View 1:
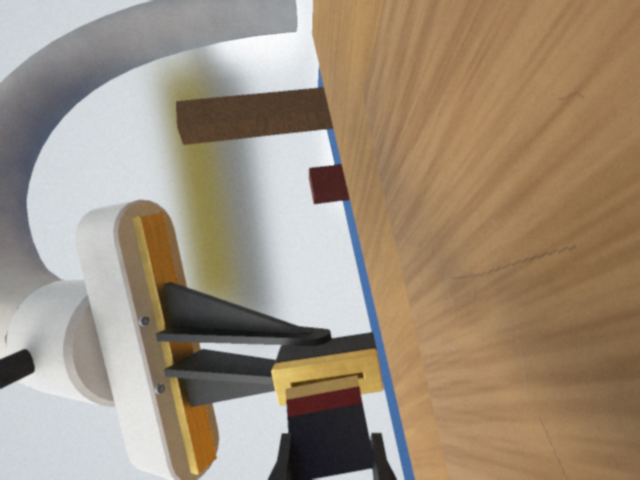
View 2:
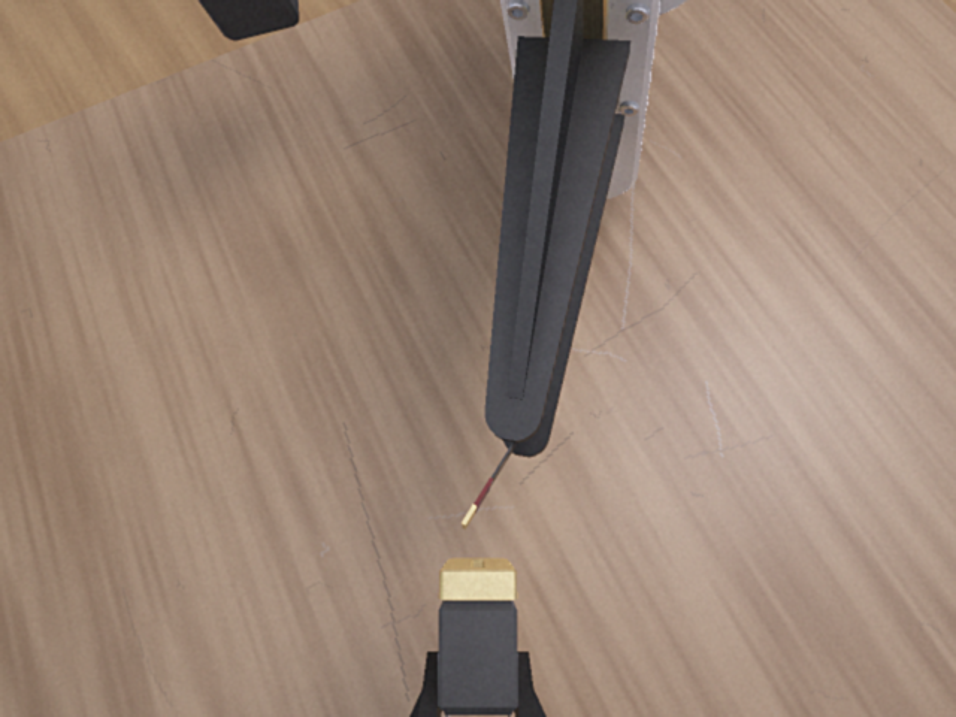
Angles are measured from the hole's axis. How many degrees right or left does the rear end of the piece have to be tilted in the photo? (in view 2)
32° left.
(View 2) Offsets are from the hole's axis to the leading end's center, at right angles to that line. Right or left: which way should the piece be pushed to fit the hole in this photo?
It should be pushed to the right.
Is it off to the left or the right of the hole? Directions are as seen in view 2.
left
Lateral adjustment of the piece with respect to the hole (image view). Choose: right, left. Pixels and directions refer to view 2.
Right
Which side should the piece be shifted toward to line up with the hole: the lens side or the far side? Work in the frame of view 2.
the far side
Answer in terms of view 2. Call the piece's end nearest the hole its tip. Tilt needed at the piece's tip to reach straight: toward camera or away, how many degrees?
Away, 3°
